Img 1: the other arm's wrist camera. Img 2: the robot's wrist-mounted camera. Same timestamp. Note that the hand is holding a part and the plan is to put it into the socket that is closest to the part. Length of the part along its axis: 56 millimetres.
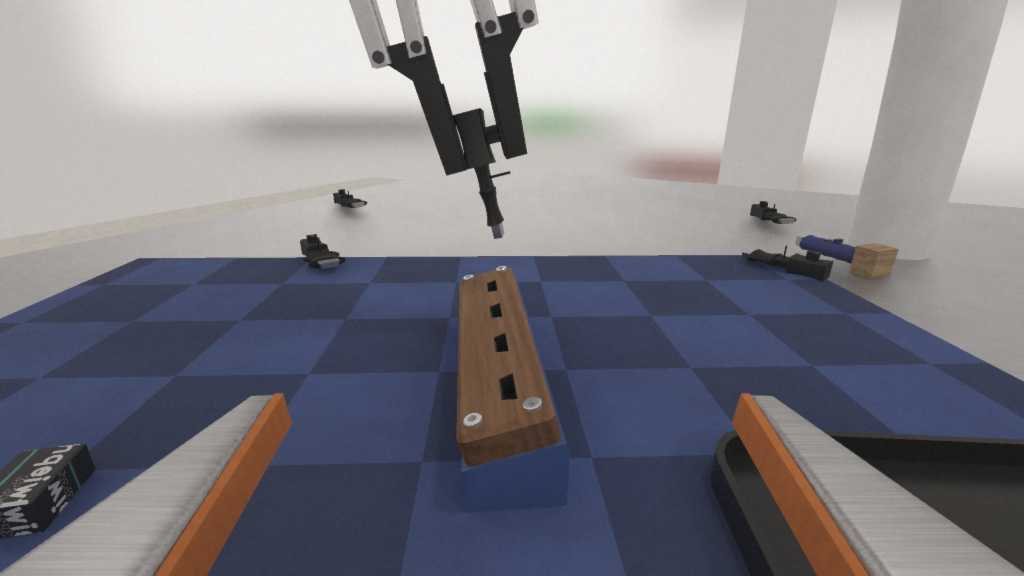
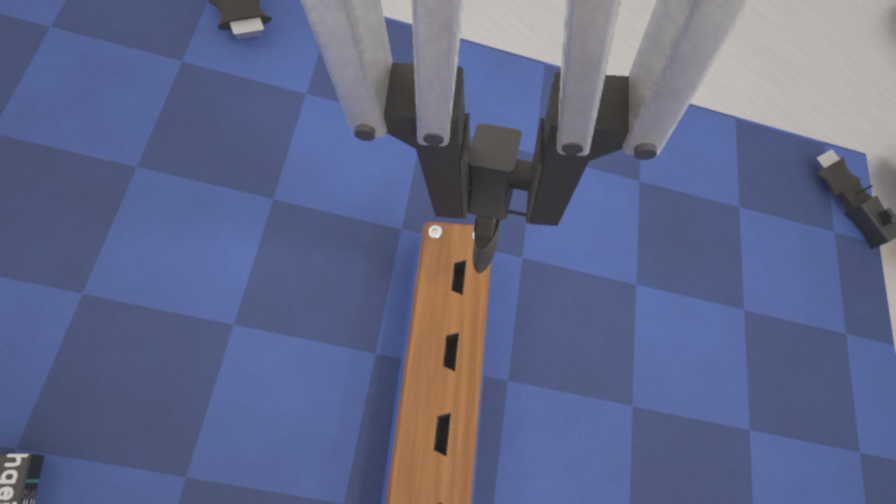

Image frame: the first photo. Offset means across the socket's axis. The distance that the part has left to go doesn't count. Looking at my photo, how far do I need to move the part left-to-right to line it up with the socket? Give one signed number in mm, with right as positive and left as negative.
-9.8 mm
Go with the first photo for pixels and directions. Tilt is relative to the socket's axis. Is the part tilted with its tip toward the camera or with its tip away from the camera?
It's tilted 7° with its tip toward the camera.
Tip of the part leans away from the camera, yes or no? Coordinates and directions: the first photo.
No
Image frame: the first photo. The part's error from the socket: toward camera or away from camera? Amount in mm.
Away from camera, 2.0 mm.
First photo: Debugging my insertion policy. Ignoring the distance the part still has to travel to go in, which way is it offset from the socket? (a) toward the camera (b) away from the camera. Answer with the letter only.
b
